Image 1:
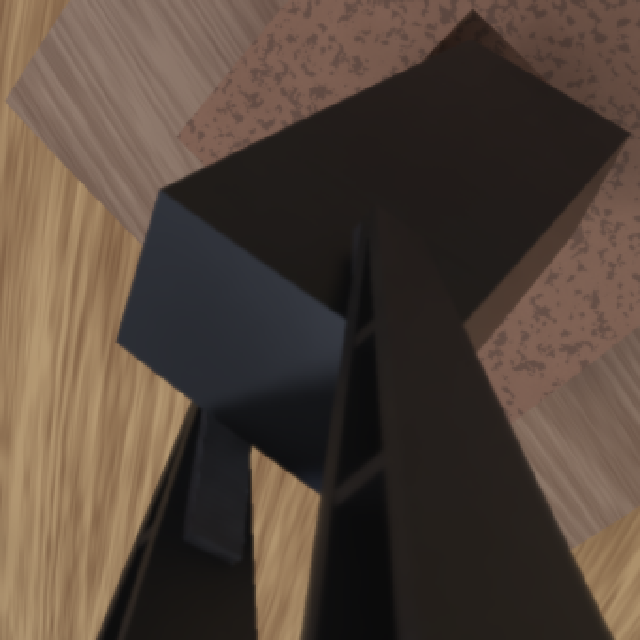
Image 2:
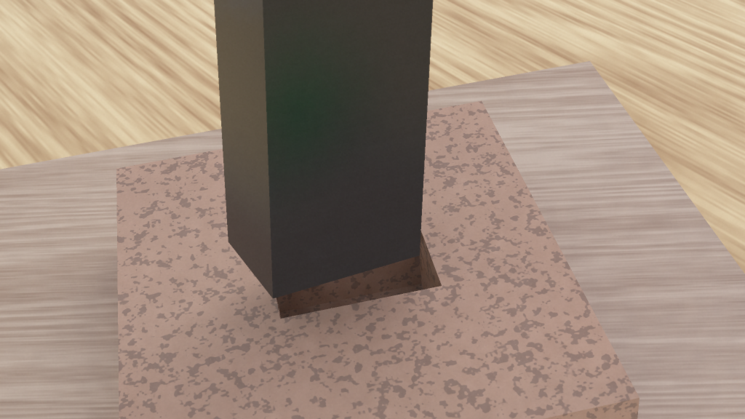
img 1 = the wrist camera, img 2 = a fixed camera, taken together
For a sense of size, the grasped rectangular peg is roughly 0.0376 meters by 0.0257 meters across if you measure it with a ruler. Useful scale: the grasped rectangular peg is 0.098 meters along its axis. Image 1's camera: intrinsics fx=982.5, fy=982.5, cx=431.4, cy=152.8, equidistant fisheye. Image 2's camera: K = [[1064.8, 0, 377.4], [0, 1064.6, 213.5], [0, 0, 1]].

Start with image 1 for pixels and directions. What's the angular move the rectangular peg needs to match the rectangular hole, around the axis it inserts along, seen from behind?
18 degrees clockwise

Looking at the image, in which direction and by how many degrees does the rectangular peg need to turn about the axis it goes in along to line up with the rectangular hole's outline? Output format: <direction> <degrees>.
clockwise 18

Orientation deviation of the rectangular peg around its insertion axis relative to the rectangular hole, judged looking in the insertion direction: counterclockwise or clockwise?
counterclockwise

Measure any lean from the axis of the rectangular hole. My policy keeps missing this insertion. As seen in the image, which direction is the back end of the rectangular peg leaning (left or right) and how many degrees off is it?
Left, 9 degrees

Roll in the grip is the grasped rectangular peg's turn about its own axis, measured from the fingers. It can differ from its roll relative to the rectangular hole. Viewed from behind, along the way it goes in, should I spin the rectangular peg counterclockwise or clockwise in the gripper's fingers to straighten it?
clockwise

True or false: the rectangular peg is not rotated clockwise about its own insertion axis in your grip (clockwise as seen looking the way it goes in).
True

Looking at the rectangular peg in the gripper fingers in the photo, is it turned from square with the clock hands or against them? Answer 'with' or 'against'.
against

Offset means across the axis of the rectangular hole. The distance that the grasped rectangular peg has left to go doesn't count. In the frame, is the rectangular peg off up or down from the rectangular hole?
down

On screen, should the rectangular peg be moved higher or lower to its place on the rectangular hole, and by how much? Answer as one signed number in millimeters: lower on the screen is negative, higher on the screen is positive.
+1 mm

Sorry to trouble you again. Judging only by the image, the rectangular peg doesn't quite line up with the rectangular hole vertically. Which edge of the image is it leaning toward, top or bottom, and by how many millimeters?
Bottom, 1 mm

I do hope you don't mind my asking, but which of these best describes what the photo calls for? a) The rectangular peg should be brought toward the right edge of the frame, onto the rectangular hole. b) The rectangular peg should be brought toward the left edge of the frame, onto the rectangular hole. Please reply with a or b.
b

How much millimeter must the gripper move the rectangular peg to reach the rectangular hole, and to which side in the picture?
8 mm to the left
